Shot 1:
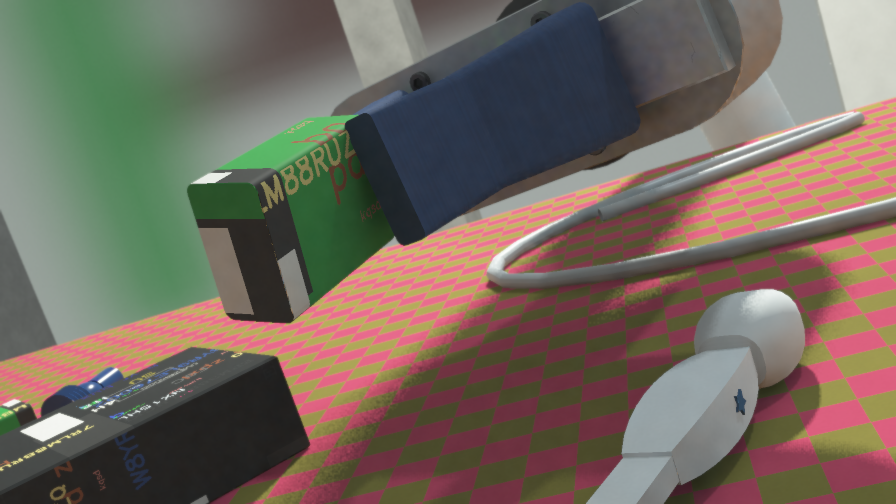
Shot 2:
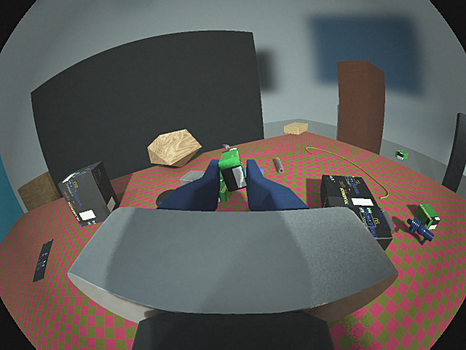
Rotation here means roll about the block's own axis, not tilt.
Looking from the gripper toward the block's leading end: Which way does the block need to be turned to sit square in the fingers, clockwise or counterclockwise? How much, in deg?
18 degrees clockwise
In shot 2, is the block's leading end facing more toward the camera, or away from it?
Away
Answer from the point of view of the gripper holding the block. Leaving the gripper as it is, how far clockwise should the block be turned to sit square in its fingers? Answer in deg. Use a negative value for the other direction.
18
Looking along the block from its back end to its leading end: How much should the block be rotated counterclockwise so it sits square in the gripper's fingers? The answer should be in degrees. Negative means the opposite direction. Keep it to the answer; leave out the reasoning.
-18
